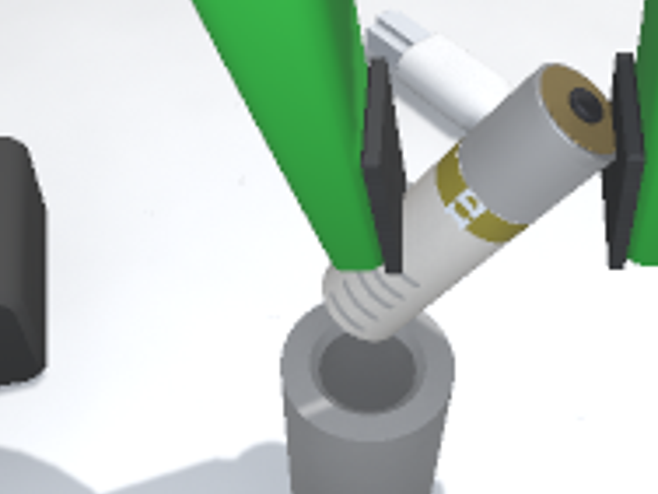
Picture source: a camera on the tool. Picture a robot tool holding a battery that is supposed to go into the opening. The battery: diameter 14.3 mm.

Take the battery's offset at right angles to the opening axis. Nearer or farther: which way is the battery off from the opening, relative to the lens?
Farther
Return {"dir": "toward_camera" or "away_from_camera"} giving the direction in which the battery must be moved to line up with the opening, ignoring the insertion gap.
{"dir": "toward_camera"}
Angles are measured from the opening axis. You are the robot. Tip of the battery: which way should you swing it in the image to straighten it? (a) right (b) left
a
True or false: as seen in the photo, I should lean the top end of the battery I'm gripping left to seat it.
True
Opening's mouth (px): (368, 363)
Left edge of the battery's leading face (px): (320, 283)
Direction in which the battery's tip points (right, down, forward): [-0.63, 0.43, 0.65]
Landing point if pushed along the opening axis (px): (360, 320)
